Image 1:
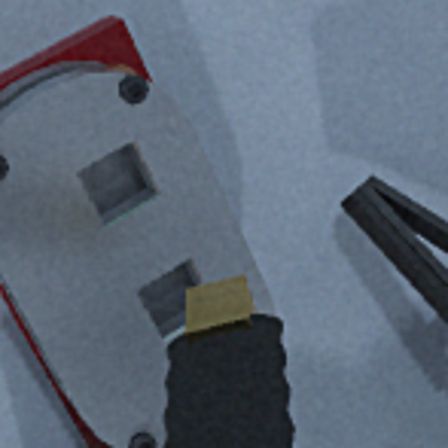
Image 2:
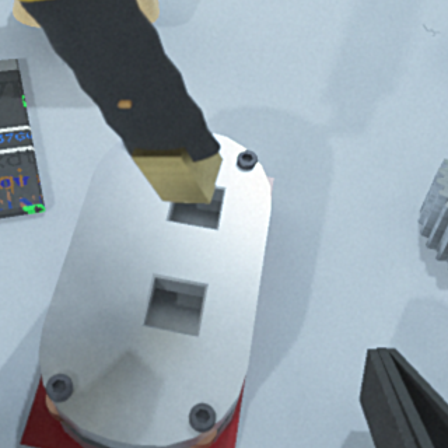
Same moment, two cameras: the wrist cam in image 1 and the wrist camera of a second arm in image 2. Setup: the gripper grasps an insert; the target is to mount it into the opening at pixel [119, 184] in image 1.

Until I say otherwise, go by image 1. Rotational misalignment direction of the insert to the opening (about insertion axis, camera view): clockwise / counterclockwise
clockwise
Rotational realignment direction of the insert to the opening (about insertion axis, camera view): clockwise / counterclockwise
counterclockwise
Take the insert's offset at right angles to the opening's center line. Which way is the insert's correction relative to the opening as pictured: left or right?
Left
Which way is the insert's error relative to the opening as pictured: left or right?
Right
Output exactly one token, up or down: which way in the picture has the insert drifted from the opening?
down
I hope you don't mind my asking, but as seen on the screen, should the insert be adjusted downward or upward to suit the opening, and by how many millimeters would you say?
Upward, 10 mm
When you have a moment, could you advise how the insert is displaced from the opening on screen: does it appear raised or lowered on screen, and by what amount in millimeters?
Lowered, 10 mm
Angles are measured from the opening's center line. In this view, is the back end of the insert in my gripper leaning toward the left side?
Yes
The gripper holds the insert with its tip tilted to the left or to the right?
The tip is tilted to the right.
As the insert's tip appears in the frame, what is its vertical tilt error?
Tip tilted up
